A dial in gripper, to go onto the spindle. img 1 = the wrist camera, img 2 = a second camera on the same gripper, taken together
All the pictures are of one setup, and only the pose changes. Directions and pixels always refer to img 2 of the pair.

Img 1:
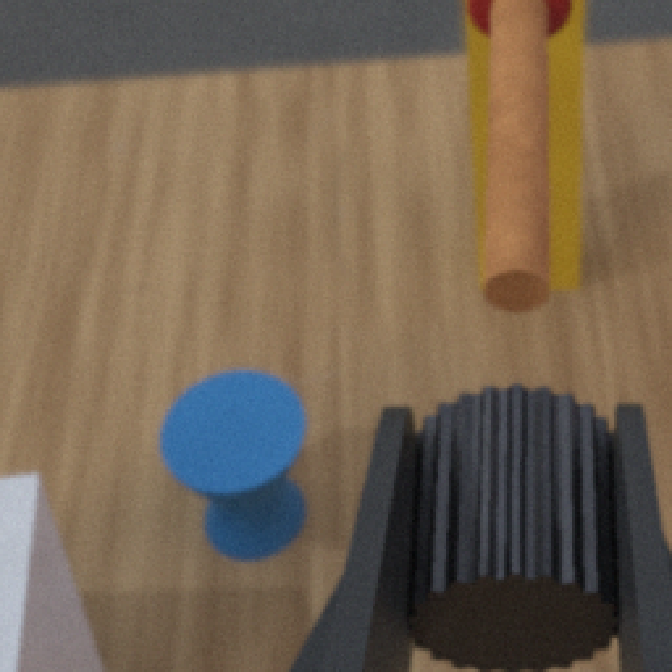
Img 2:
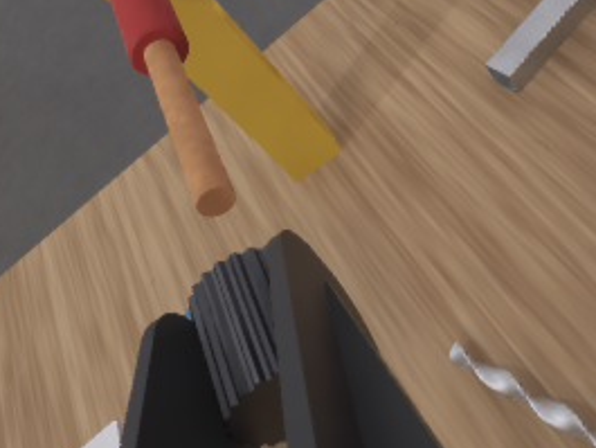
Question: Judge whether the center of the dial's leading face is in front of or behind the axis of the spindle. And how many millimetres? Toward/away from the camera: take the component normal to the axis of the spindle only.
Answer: 0.0 mm

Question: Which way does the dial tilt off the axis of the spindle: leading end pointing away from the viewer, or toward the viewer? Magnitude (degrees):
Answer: 0 degrees

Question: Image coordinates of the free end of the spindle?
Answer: (216, 202)

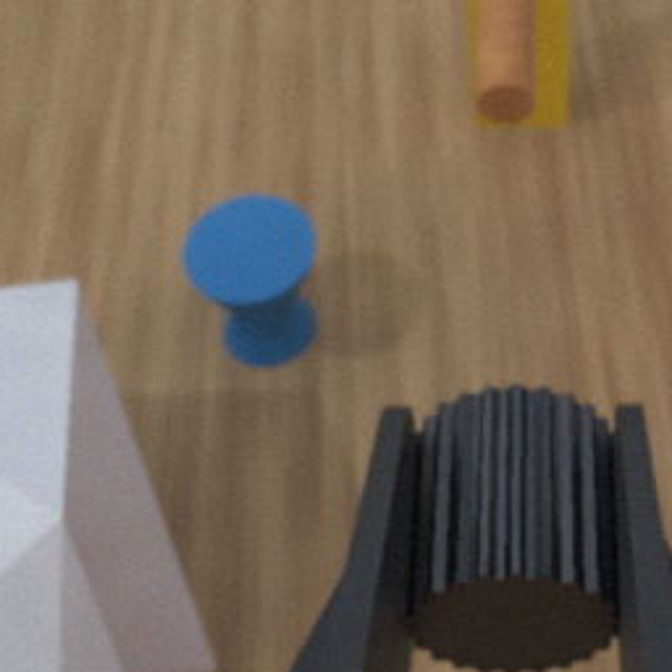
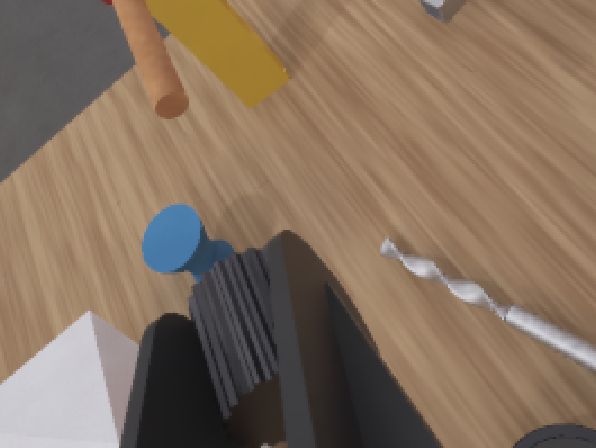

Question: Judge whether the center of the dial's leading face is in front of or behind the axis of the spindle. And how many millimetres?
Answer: 4.3 mm in front

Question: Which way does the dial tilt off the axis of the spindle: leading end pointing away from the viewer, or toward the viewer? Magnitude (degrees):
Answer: 5 degrees away

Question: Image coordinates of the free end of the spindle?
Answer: (172, 105)

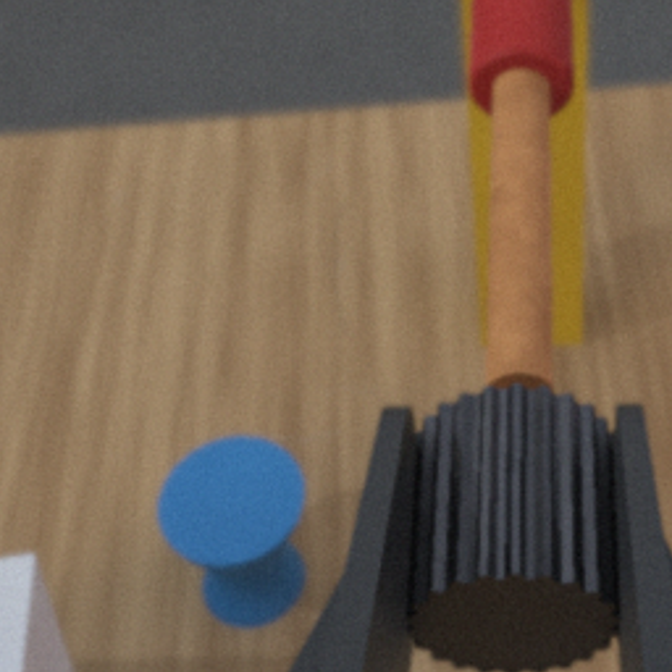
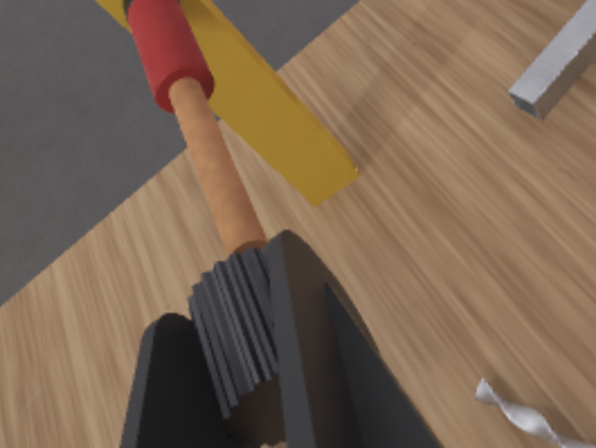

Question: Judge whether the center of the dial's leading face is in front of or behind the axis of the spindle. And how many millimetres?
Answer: 5.1 mm in front

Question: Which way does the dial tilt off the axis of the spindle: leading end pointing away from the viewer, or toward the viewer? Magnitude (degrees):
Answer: 0 degrees

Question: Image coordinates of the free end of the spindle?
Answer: (250, 255)
